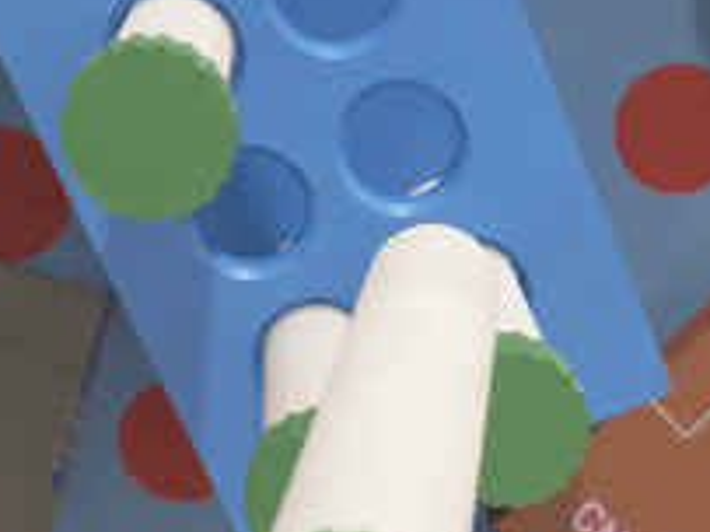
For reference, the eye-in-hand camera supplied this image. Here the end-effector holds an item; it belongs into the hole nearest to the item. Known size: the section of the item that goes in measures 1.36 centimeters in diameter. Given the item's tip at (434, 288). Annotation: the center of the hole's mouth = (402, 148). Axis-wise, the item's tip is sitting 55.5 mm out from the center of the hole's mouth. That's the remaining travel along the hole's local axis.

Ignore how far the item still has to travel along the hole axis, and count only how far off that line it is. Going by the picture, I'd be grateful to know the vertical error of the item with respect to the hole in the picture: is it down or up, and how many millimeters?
Down, 4.8 mm

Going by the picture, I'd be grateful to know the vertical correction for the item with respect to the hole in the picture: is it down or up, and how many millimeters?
Up, 4.8 mm

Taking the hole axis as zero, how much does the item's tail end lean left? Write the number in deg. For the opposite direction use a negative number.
7
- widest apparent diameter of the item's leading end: 121 px
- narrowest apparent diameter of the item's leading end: 116 px
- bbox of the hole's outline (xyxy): [343, 88, 460, 206]
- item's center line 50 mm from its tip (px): (398, 434)
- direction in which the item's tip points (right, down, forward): [-0.03, -0.39, 0.92]
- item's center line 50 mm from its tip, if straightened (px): (473, 429)
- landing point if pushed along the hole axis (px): (405, 187)
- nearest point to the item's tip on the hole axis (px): (429, 241)
